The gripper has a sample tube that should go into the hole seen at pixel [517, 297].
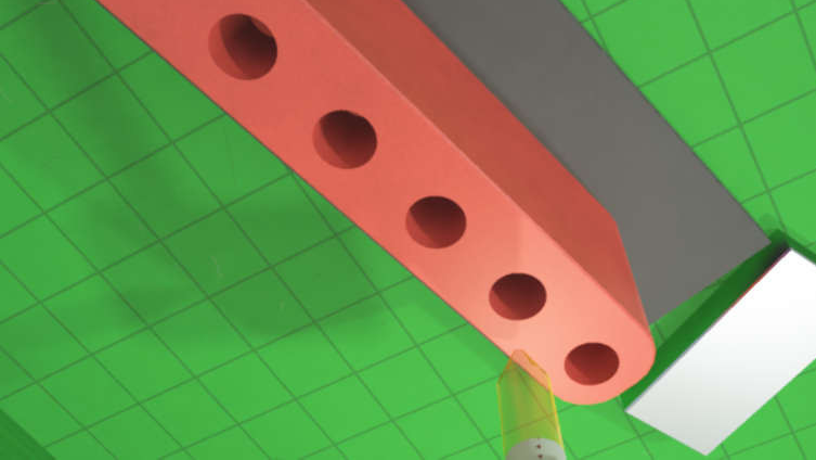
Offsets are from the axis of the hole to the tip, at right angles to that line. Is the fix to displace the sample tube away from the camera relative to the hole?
No
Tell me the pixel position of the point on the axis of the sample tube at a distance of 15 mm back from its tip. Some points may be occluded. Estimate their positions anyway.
(526, 402)
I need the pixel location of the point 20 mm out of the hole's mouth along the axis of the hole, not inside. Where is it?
(522, 359)
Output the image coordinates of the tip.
(518, 354)
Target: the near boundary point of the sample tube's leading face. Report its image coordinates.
(518, 348)
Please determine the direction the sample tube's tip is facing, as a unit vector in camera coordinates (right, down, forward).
[-0.06, -0.43, 0.90]
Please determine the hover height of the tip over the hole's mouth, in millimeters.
3.9
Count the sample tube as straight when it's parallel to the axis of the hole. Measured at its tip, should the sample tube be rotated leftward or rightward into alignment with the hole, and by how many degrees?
Rightward, 3°
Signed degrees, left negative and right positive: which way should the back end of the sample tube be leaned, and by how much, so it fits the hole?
-3°
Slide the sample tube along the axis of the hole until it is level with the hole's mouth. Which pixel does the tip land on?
(518, 342)
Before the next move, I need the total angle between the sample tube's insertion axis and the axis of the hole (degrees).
3
